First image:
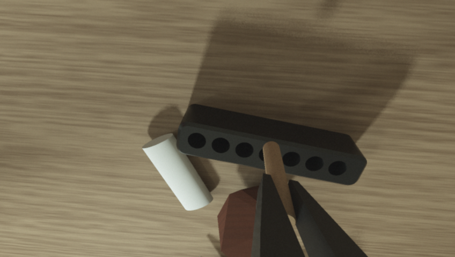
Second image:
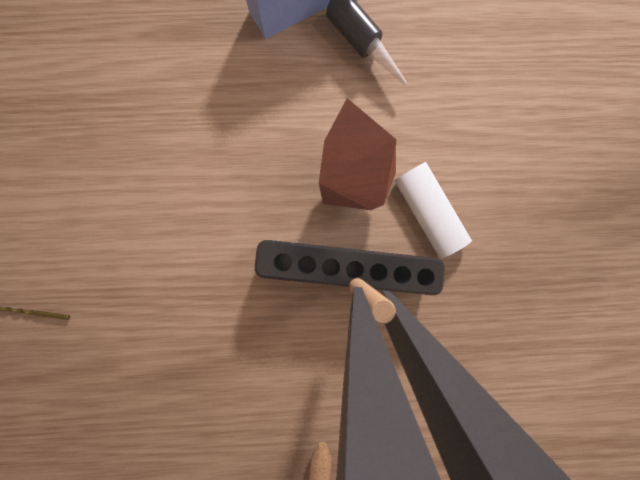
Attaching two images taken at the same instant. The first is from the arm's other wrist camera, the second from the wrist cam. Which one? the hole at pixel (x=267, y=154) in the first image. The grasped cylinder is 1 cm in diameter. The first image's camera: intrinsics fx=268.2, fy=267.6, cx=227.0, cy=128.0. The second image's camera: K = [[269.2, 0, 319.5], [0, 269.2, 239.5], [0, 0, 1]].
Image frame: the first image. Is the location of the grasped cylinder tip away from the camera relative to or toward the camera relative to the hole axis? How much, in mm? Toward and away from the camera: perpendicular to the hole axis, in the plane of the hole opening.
toward, 9.3 mm

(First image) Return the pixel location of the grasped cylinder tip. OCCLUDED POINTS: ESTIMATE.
(271, 148)

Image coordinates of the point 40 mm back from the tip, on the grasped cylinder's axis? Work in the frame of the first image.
(278, 190)

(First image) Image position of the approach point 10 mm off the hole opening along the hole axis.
(269, 163)

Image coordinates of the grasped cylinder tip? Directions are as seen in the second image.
(357, 286)

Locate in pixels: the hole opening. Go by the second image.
(354, 270)

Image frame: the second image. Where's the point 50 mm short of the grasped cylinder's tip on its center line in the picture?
(377, 305)

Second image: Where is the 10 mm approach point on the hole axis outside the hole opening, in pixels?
(357, 271)

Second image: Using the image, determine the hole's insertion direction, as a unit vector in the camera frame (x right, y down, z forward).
[-0.04, 0.04, 1.00]

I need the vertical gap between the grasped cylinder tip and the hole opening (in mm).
7.2 mm

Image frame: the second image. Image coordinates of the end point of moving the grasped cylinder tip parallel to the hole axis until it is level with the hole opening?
(355, 284)

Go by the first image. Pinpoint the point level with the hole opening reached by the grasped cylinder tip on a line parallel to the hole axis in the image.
(270, 142)
